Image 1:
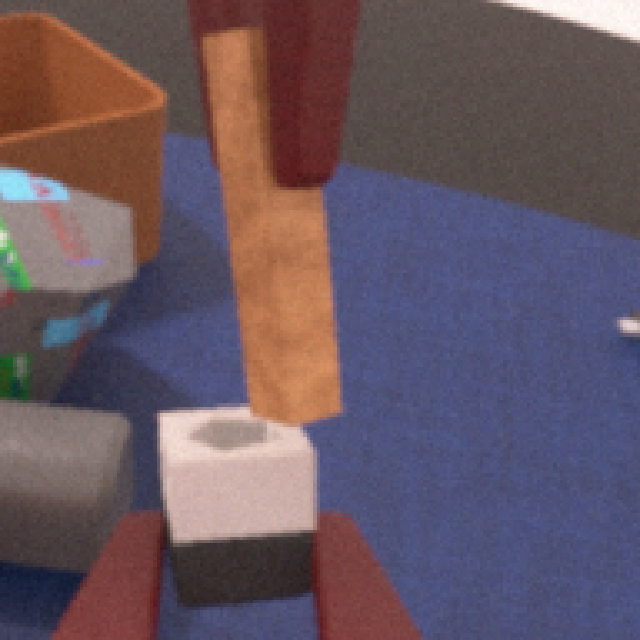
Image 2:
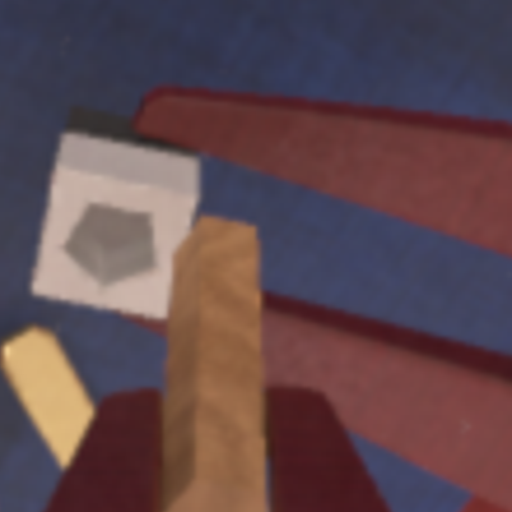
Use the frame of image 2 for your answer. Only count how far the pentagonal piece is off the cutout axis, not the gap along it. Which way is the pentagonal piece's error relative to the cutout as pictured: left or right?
Right
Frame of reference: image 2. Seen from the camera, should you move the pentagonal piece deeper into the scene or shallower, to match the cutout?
Deeper
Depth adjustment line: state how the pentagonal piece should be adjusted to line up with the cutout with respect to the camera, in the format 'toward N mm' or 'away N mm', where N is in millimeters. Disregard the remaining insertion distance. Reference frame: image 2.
away 4 mm
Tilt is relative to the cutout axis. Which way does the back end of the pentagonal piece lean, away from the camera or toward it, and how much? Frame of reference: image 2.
Away from the camera, 6 degrees.
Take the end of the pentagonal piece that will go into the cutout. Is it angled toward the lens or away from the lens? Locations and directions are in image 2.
Toward the lens
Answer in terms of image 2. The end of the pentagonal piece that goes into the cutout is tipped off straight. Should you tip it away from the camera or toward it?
away
